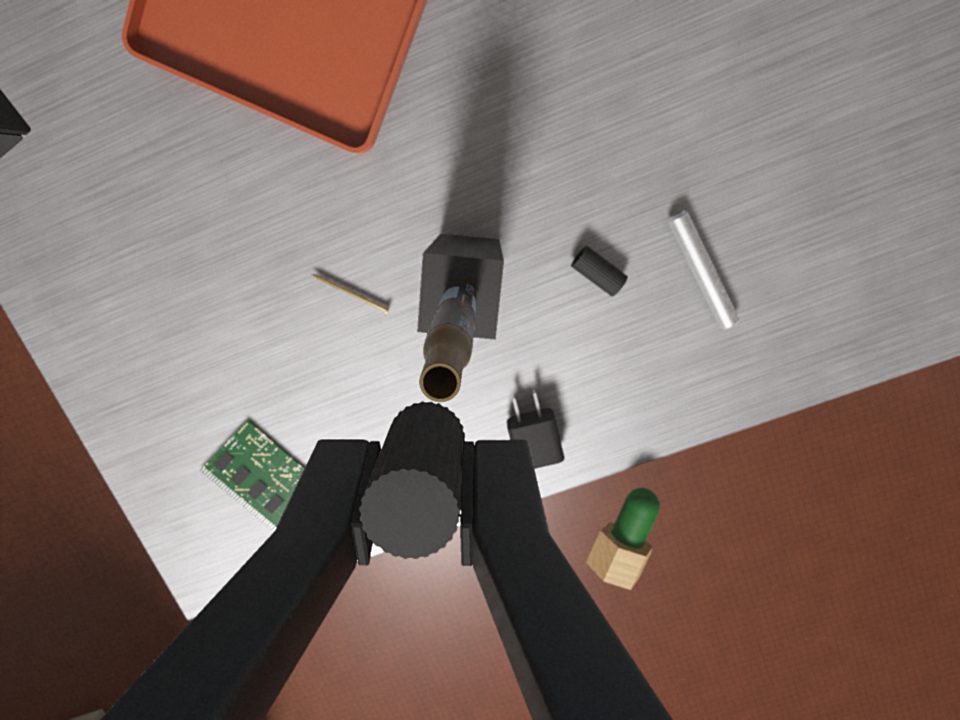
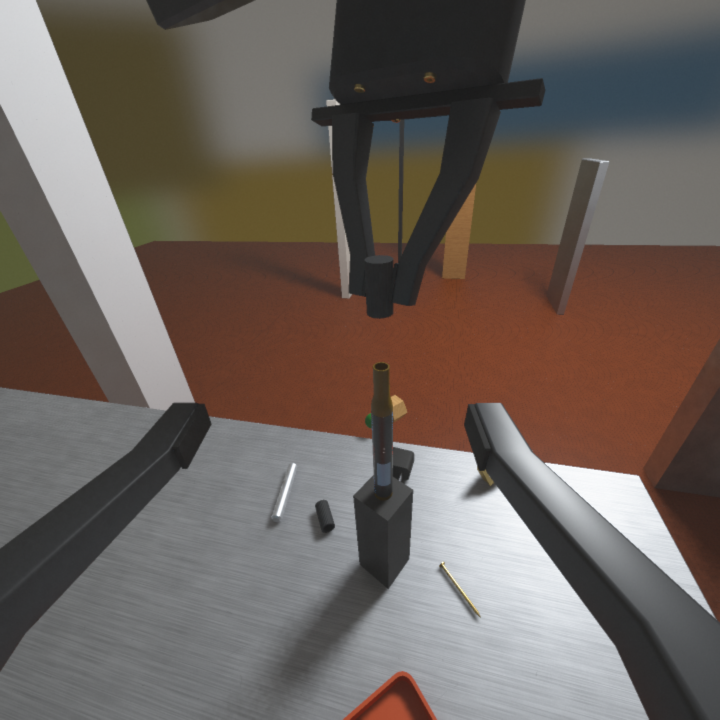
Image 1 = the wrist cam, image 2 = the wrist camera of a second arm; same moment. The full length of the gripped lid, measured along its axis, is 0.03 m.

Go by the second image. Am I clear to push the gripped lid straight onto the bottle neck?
Yes. It's lined up and straight, so slide it straight on.
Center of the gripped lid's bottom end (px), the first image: (427, 437)
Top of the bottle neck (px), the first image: (440, 382)
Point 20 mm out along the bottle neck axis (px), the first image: (433, 410)
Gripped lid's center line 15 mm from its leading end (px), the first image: (419, 471)
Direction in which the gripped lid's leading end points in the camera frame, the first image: [0.02, -0.27, 0.96]
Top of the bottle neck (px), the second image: (381, 366)
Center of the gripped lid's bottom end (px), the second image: (380, 313)
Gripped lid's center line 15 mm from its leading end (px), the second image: (379, 287)
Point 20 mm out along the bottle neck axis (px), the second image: (380, 337)
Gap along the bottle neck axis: 35.7 mm
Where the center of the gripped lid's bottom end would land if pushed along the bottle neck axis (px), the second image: (380, 366)
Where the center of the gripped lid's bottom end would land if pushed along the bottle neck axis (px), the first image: (440, 381)
